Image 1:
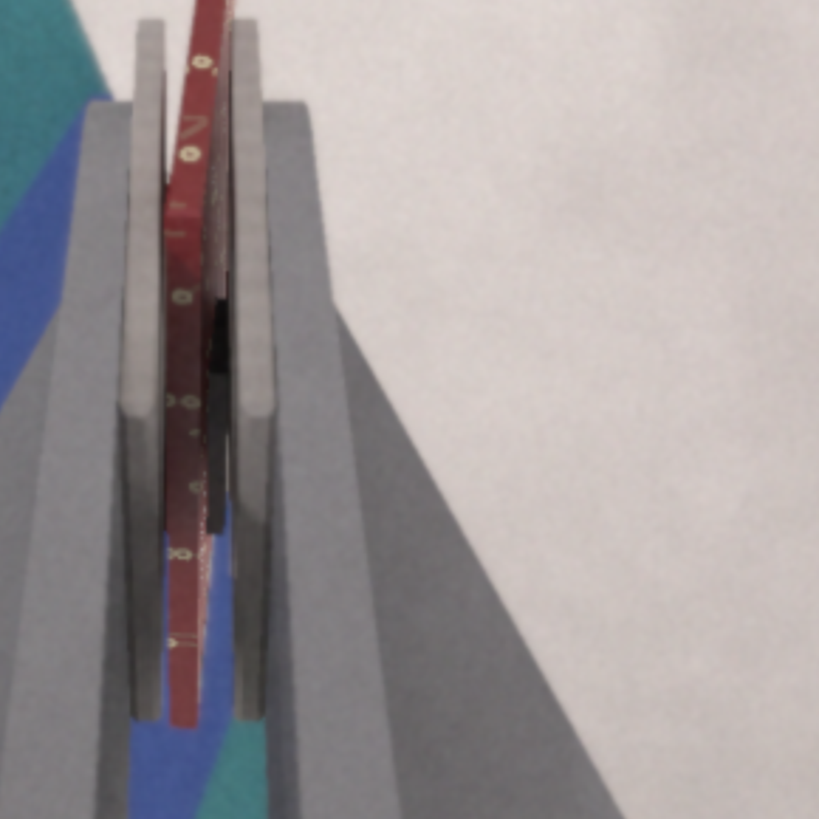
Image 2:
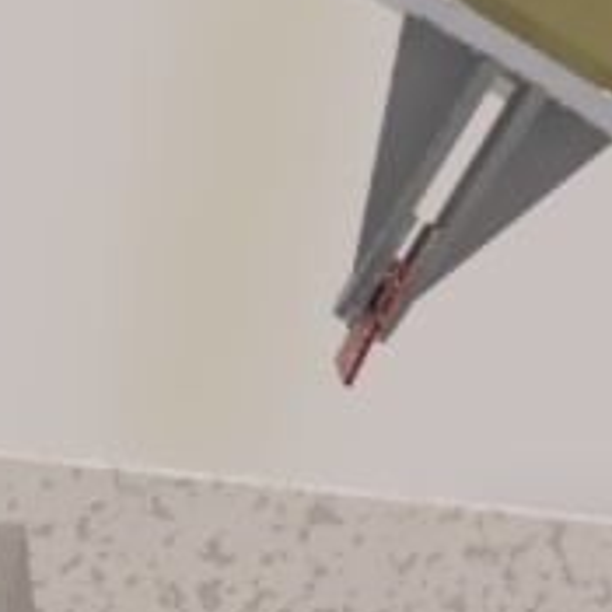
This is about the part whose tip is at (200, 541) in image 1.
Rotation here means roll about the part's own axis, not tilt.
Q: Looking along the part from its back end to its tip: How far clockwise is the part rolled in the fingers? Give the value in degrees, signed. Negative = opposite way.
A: 5
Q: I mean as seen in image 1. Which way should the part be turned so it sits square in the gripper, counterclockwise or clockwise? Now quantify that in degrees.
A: counterclockwise, 5°
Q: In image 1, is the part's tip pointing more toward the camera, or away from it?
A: away
